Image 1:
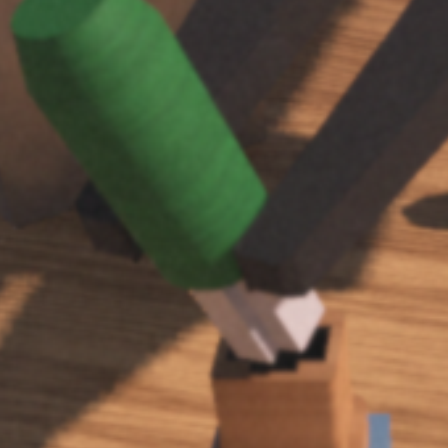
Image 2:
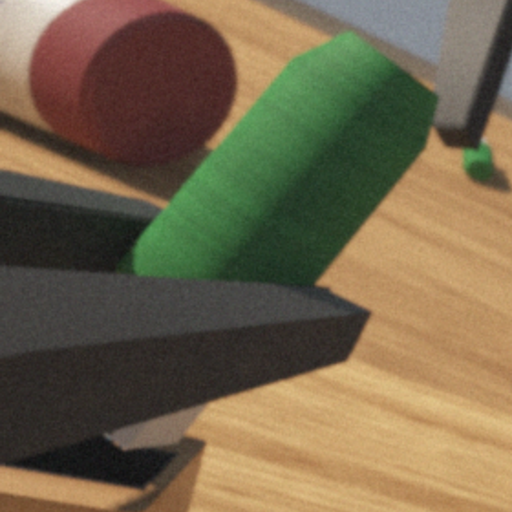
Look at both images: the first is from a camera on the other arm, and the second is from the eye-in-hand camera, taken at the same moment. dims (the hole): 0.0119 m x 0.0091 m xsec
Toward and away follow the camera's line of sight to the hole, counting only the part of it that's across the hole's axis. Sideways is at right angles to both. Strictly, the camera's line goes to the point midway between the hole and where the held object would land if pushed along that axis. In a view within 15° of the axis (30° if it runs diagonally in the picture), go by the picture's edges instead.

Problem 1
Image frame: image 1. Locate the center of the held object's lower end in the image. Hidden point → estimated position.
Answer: (275, 325)

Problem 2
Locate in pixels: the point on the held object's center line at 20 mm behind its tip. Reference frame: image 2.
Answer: (226, 270)

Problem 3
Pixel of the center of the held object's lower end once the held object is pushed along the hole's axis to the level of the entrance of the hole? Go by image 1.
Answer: (278, 352)

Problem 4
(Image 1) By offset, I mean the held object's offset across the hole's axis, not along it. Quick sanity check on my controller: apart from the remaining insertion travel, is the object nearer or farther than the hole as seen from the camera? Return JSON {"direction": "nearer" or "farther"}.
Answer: {"direction": "nearer"}

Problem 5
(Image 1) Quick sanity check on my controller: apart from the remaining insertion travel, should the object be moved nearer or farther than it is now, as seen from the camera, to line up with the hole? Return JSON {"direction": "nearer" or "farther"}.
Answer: {"direction": "farther"}

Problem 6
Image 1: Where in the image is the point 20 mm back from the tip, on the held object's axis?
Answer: (202, 216)

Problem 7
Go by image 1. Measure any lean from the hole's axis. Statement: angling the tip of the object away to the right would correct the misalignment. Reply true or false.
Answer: false

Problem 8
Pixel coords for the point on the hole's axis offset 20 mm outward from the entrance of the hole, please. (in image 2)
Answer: (125, 295)

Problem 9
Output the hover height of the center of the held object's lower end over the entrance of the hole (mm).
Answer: 4.1

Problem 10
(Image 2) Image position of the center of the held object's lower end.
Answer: (105, 417)

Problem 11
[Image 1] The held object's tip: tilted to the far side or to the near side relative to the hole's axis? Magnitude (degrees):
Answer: 10.0° to the far side

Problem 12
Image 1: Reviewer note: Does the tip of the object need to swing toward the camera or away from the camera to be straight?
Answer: The tip needs to swing 10.0° toward the camera.

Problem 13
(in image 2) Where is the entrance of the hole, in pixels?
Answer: (89, 458)

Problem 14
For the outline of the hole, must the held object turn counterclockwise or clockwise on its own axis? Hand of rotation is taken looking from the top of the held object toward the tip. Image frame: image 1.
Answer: counterclockwise

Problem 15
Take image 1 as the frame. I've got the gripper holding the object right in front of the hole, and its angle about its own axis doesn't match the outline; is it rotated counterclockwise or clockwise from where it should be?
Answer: It's rotated 23.3° clockwise from where it should be.

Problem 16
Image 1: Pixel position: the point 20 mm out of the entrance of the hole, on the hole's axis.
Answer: (263, 207)

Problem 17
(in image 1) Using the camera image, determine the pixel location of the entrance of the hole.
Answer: (279, 342)

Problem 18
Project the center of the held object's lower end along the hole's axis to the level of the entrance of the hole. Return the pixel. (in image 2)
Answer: (97, 449)
